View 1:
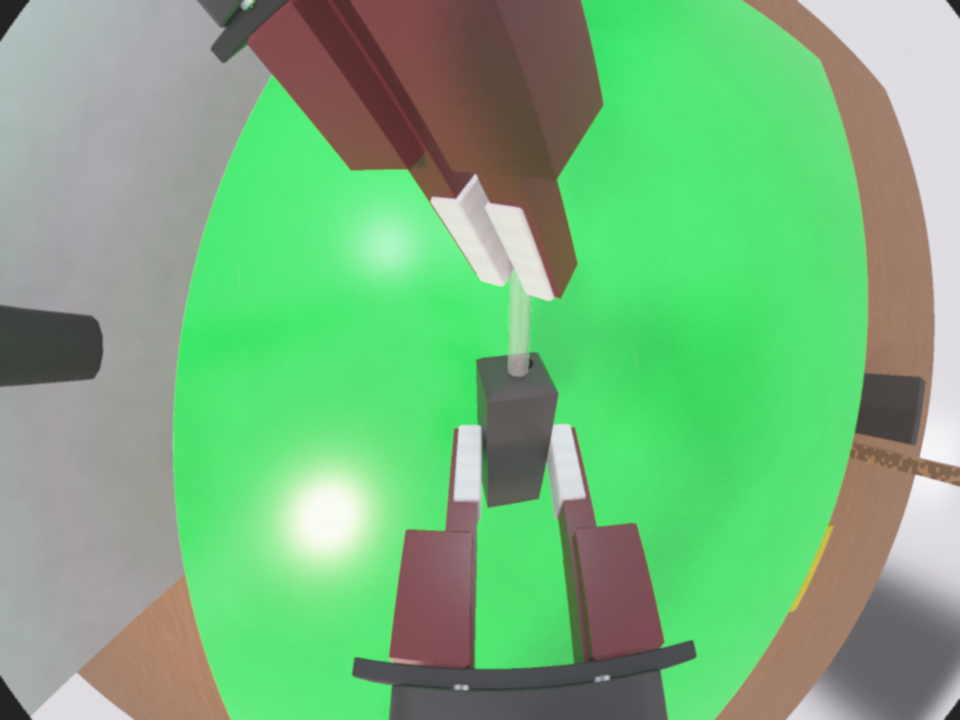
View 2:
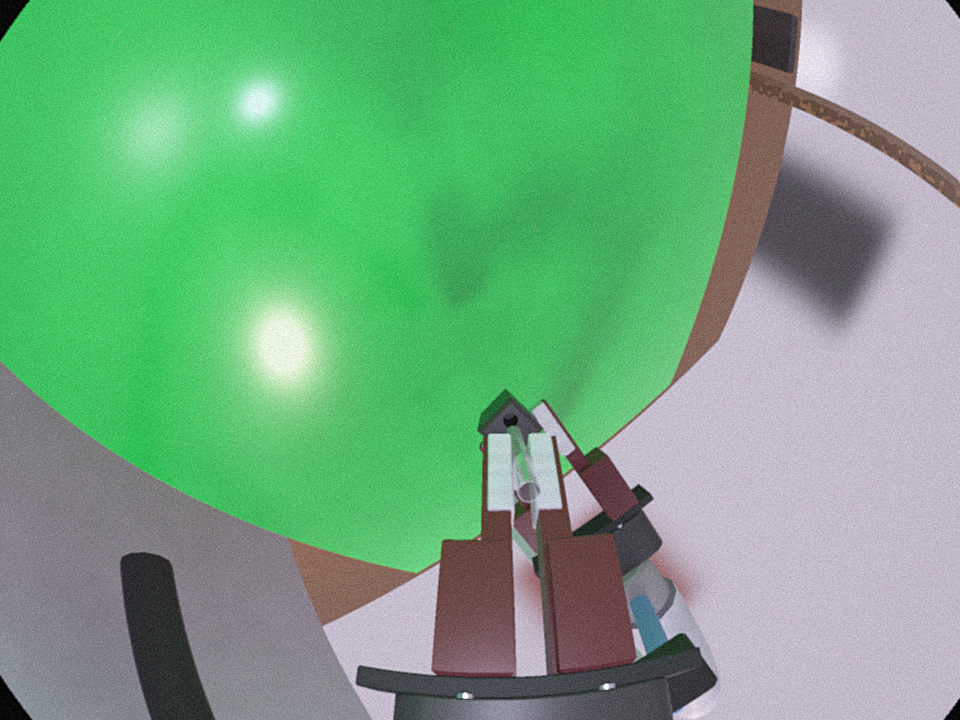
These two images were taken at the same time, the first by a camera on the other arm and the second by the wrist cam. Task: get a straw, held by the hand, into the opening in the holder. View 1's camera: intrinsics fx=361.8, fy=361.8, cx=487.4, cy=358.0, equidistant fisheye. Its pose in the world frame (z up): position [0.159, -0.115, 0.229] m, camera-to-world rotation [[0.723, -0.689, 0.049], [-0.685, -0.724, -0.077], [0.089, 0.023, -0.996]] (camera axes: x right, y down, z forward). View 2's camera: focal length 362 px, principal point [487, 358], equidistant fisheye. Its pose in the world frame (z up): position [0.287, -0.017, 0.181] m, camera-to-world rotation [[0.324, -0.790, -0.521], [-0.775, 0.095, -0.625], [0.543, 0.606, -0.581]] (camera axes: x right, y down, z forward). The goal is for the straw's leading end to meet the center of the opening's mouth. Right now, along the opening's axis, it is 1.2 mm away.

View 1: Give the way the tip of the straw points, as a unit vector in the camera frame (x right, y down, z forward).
[0.02, 0.79, 0.61]
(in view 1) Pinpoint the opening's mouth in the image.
[523, 363]
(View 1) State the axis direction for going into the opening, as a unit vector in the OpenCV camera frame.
[0.00, 0.81, 0.59]
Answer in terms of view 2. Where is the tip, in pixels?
[513, 432]
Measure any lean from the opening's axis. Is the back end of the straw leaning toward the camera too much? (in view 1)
Yes
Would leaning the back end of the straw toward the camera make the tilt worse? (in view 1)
Yes
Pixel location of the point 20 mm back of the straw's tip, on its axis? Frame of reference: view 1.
[519, 320]
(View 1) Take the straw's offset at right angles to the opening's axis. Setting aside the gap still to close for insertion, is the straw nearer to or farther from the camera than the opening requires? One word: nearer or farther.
nearer
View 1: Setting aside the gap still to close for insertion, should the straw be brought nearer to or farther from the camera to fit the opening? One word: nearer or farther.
farther
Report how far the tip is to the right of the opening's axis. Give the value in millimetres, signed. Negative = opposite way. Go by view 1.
-1.6
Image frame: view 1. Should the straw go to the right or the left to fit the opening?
It should go to the right.
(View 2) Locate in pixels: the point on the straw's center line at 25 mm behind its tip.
[516, 445]
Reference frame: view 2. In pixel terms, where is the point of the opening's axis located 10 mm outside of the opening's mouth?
[511, 423]
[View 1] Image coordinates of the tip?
[517, 370]
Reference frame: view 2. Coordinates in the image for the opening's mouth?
[510, 420]
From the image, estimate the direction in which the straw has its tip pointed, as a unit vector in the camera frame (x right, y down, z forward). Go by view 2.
[0.01, -0.02, 1.00]
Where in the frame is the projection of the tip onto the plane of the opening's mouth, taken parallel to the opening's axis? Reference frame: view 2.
[513, 432]
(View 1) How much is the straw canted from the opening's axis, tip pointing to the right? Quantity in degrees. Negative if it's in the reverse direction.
1
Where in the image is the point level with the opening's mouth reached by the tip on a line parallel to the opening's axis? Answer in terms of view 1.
[517, 372]
